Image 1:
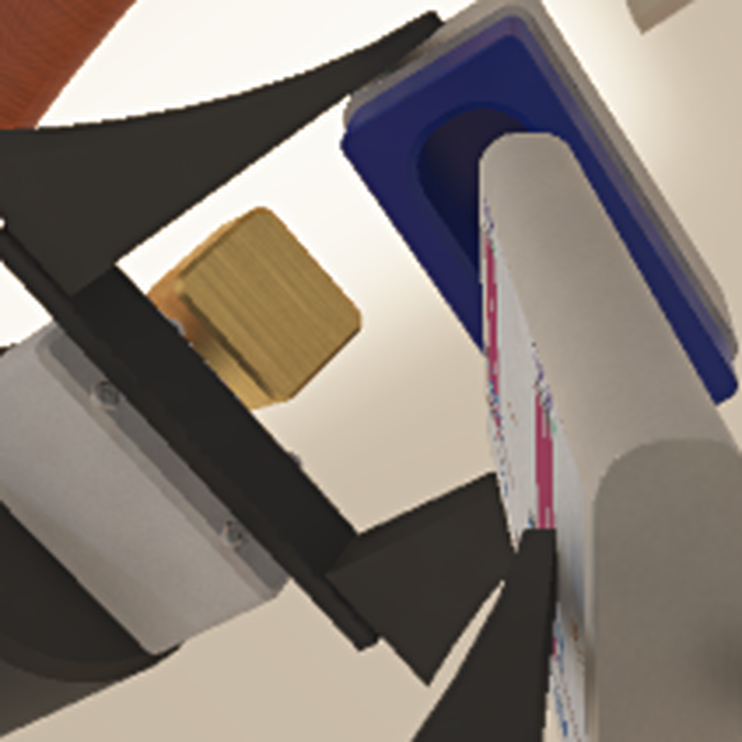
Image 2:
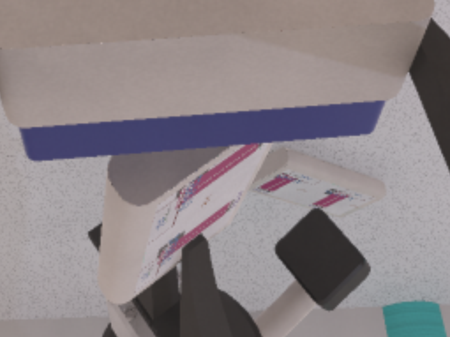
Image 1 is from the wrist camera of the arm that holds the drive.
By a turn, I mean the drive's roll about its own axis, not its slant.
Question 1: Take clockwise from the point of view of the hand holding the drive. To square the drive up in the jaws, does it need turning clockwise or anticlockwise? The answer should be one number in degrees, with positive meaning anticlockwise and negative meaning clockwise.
0

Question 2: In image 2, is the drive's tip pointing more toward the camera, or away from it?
Toward

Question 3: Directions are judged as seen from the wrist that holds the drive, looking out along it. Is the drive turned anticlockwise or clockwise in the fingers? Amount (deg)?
0°
